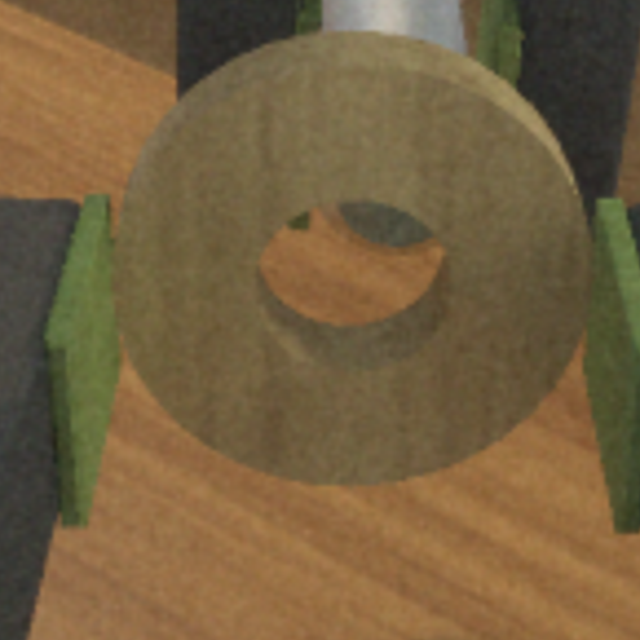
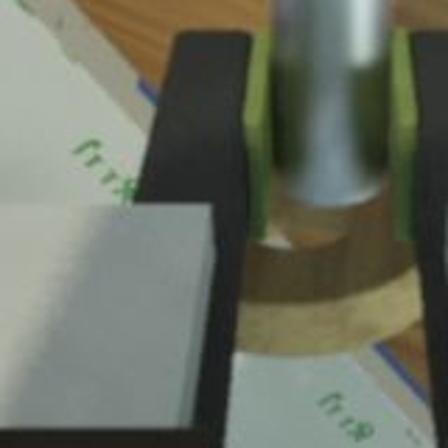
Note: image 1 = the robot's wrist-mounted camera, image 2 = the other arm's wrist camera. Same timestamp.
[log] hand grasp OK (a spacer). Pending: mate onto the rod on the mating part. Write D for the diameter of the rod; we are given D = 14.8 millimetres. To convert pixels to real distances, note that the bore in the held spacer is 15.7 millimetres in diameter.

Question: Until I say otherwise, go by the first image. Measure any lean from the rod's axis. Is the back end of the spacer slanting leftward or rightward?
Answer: It slants rightward.
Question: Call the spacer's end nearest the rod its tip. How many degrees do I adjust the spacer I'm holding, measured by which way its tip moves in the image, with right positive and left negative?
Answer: 2°
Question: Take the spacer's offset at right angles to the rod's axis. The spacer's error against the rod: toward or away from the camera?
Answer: Away
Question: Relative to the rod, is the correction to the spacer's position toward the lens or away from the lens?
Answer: Toward the lens
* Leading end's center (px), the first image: (350, 243)
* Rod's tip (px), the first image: (398, 191)
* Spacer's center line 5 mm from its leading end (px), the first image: (352, 272)
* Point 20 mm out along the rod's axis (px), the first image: (403, 312)
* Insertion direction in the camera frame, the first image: [0.01, -0.44, 0.90]
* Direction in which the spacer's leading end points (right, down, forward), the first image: [-0.03, -0.43, 0.90]
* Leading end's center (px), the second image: (300, 214)
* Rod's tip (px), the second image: (330, 187)
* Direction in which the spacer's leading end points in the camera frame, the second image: [-0.04, -0.94, -0.35]
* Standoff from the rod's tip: 5 mm
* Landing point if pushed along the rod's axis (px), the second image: (299, 177)
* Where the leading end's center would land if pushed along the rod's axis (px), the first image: (350, 213)
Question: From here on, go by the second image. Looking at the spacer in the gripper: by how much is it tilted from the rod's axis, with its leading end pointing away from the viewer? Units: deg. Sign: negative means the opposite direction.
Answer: 1
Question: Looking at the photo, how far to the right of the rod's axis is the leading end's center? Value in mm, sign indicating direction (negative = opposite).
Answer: -4
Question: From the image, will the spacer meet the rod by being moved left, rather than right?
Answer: No
